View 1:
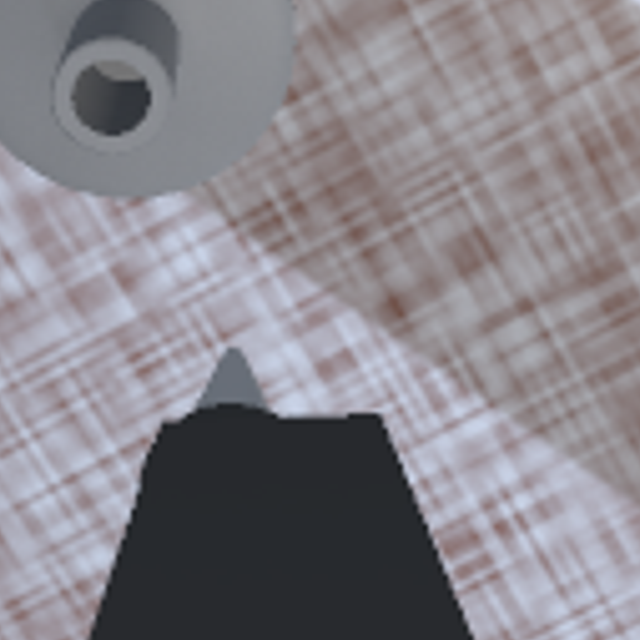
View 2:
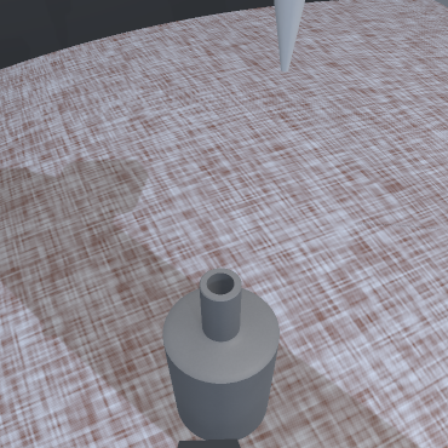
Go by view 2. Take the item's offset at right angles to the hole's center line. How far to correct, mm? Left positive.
15 mm
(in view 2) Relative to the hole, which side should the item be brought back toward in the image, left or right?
Left
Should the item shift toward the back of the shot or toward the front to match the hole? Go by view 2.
Toward the front
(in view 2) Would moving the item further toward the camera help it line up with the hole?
Yes
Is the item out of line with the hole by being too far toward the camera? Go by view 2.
No
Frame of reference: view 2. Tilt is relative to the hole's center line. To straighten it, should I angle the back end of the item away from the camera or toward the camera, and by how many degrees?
Toward the camera, 5 degrees
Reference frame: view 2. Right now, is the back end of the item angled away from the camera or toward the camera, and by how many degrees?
Away from the camera, 5 degrees
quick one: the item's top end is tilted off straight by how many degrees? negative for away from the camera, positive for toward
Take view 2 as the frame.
-5°
